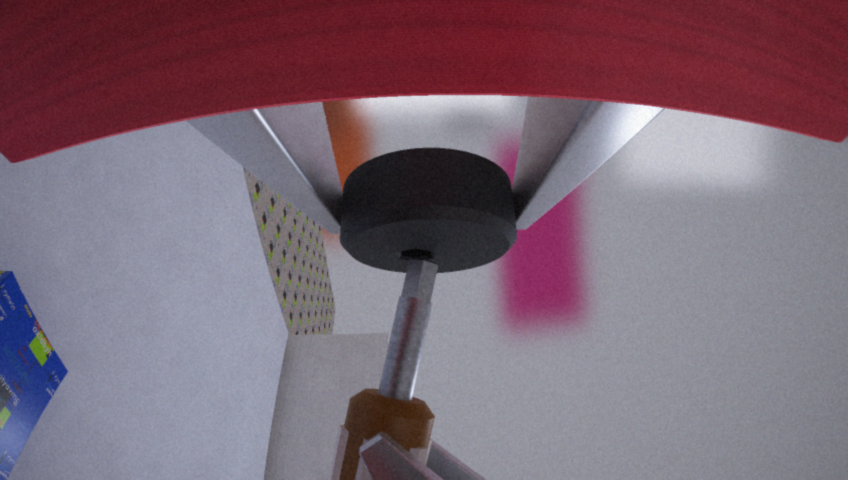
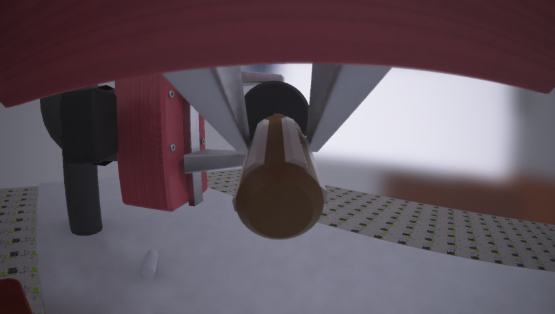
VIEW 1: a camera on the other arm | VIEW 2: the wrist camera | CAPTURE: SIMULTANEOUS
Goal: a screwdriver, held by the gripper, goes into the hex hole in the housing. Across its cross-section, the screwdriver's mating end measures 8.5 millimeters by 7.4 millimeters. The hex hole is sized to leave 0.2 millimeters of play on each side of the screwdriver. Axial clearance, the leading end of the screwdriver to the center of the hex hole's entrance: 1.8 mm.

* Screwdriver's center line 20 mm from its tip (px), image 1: [407, 338]
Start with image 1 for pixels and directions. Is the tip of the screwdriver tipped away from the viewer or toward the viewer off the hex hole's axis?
Toward
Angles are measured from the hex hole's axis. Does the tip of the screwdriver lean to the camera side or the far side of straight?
It leans to the camera side, by 5°.
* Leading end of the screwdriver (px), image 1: [424, 261]
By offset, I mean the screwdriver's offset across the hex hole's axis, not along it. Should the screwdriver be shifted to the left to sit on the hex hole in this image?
Yes
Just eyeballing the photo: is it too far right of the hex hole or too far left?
It's too far right.
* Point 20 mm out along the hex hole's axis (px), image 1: [416, 333]
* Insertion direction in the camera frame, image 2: [0.07, -0.14, 0.99]
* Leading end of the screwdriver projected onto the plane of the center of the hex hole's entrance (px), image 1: [423, 255]
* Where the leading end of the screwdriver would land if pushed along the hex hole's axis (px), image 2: [277, 119]
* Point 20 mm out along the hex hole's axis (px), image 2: [275, 123]
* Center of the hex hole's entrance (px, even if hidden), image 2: [277, 123]
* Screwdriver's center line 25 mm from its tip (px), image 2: [277, 131]
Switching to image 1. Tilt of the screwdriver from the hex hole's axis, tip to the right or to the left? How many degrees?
13 degrees right
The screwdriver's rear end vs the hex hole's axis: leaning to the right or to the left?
Left
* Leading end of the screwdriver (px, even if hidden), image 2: [277, 119]
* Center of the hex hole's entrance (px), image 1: [415, 255]
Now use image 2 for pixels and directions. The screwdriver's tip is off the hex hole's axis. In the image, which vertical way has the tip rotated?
Up
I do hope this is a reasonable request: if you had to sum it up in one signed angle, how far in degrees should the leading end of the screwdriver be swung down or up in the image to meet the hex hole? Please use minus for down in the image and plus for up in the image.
-13°
